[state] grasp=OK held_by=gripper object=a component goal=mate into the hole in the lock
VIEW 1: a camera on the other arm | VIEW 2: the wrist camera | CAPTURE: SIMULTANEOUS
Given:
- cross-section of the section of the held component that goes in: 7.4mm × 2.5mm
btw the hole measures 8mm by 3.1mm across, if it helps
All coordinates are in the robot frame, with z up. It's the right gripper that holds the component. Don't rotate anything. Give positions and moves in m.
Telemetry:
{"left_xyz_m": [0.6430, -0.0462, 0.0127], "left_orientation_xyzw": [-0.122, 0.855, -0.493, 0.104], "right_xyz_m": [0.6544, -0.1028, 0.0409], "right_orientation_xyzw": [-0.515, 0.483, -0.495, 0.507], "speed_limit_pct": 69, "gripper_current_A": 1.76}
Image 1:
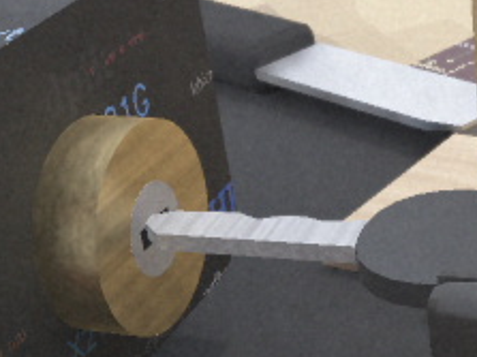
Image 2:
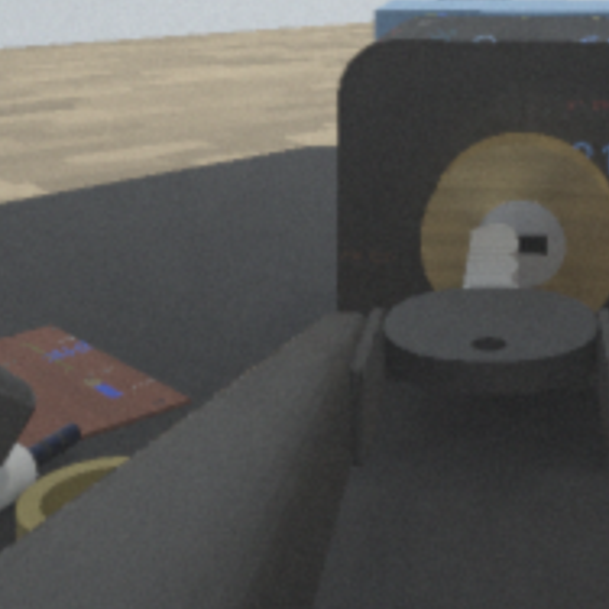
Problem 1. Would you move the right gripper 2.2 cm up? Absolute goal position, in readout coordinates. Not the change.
[0.6544, -0.1028, 0.0629]
